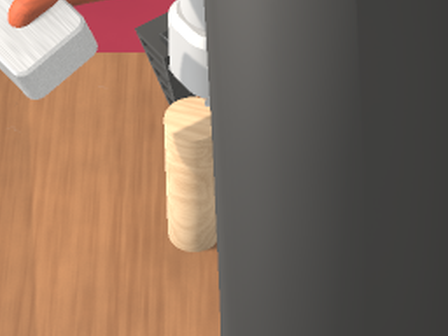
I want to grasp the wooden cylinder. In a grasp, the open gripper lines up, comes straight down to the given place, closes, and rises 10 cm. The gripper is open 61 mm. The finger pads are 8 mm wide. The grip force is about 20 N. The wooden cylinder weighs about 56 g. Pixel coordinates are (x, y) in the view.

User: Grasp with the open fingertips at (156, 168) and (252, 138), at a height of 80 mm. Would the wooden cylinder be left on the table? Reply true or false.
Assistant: false
